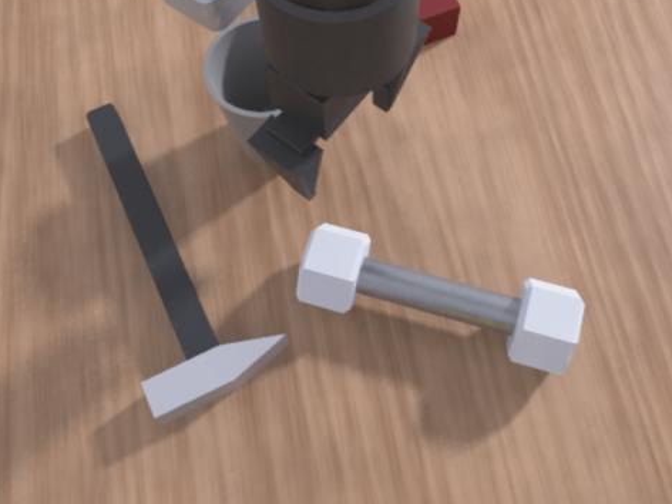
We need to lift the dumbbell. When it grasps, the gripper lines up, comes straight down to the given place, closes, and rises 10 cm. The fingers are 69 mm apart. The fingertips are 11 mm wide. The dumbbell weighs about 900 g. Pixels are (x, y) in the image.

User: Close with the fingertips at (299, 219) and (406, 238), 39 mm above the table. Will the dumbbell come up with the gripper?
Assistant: No.
